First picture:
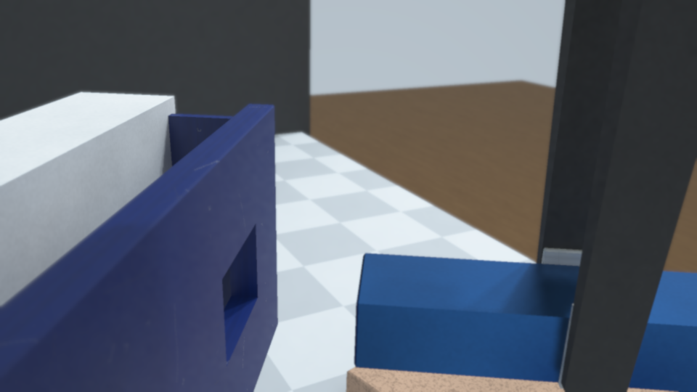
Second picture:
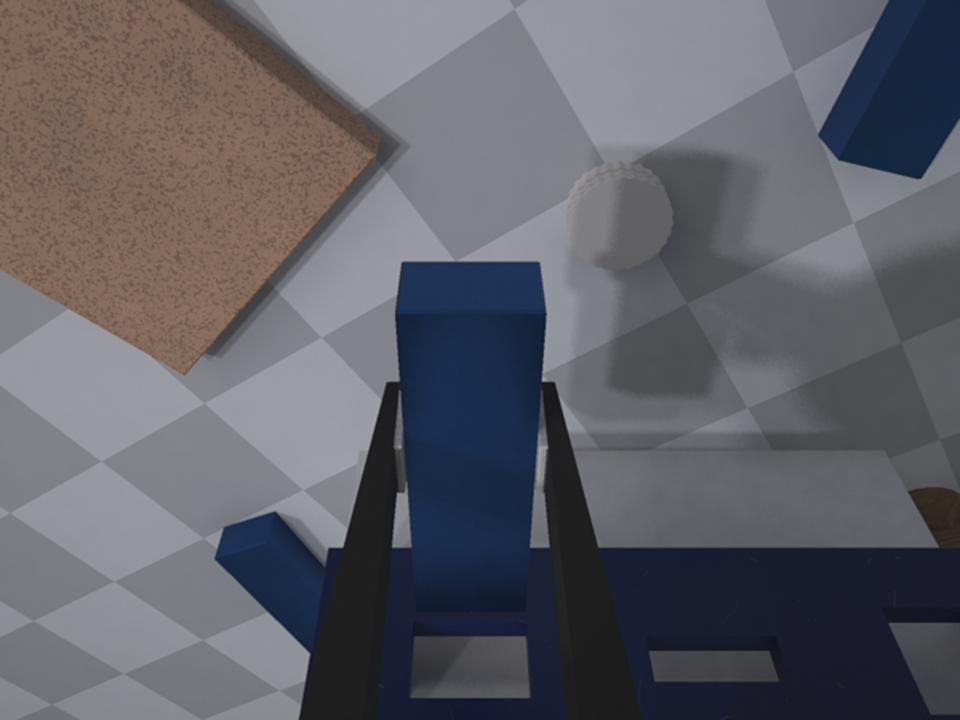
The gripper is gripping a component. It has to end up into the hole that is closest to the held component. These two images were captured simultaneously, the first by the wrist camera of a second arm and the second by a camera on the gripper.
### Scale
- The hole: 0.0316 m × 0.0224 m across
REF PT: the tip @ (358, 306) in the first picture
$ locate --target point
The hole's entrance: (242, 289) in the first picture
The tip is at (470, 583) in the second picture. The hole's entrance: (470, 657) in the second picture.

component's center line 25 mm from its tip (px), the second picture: (470, 516)
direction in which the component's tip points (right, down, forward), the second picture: [0.00, 0.78, 0.62]
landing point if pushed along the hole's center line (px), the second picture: (470, 649)
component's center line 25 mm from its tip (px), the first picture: (461, 313)
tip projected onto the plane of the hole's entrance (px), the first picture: (242, 298)
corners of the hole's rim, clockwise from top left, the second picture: (413, 621), (527, 621), (532, 697), (408, 697)
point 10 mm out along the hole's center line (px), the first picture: (282, 292)
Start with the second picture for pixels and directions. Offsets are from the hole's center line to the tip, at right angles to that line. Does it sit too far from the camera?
Yes.
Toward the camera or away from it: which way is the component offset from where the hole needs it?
Away
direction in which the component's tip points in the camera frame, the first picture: [-1.00, -0.05, 0.07]
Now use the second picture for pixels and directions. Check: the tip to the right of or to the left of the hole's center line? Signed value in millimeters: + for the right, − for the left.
0
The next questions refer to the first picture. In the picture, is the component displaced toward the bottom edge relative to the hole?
Yes
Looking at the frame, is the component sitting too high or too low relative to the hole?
Too low
